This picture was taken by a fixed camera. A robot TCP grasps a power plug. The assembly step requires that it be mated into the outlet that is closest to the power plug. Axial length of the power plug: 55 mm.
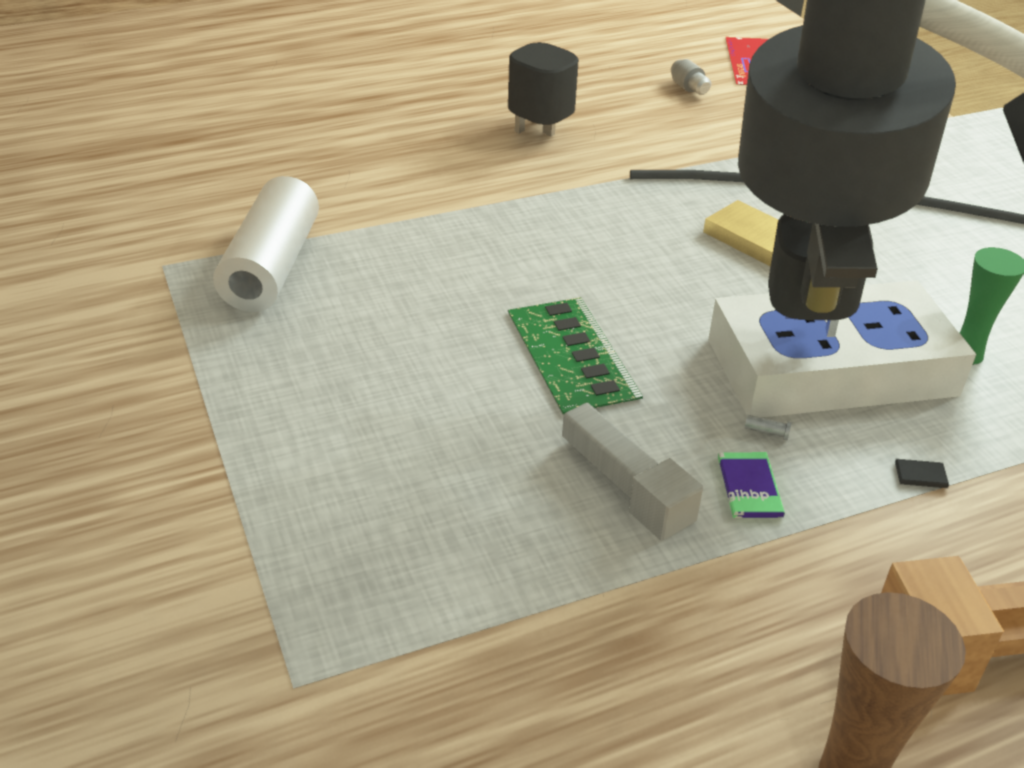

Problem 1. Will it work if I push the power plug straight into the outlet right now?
Not yet. Swing the power plug's rear end 8.6 degrees to the far side, pivoting on its tip. Twist it 14.5 degrees counterclockwise, as seen from its rear end. Move the power plug 2.6 mm left and 3.7 mm to the far side. Then slide it straight in.

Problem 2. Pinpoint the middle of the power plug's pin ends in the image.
(808, 317)

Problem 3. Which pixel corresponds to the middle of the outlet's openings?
(798, 332)

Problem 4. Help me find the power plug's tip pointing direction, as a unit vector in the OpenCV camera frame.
[0.05, 0.67, 0.74]

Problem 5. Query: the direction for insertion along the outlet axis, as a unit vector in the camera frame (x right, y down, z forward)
[-0.03, 0.76, 0.64]

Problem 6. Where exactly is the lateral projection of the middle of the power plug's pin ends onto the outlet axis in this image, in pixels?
(803, 312)

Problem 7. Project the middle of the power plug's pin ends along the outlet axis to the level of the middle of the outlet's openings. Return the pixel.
(803, 338)
